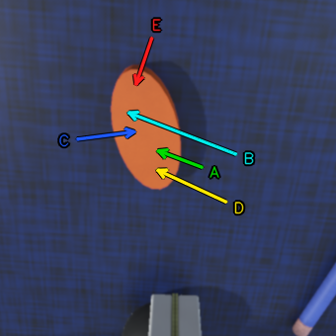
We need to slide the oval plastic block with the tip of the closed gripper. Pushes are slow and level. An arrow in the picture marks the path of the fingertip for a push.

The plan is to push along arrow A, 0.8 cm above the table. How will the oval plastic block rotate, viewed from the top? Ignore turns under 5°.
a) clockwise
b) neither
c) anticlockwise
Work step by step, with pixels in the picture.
The push goes from (201, 167) to (158, 150).
In the picture, it goes mostly left.
The center of mass is at (147, 129).
The push's line passes below the center of mass.
Pushing left, below the center of mass, turns it clockwise.
Answer: a
